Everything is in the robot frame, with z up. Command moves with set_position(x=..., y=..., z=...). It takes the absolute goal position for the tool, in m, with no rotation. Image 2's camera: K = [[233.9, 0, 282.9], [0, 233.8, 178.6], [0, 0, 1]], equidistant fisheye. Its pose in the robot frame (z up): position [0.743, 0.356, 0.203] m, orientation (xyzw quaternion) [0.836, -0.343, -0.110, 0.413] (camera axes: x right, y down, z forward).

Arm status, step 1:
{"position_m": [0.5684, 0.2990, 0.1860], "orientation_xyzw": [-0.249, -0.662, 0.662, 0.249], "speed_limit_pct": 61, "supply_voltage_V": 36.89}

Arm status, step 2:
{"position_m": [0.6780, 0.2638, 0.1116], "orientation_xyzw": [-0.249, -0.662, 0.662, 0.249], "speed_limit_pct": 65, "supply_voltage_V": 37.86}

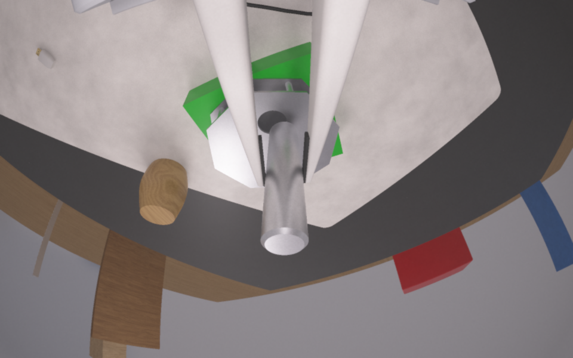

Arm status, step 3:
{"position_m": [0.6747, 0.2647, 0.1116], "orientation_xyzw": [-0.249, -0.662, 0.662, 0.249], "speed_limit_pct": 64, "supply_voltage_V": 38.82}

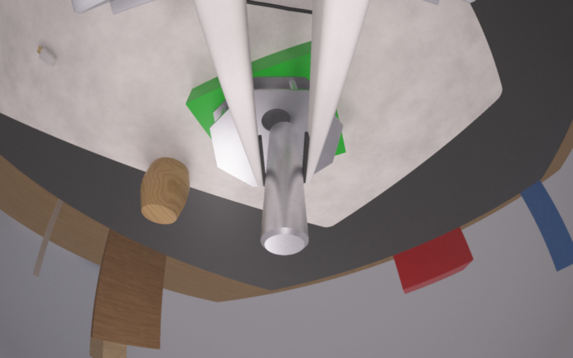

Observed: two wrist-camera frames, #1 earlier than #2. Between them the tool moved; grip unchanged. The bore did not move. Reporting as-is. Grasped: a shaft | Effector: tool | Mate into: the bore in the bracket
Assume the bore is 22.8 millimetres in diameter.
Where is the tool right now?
[0.6747, 0.2647, 0.1116]
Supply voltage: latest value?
38.82 V
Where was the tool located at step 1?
[0.5684, 0.2990, 0.1860]
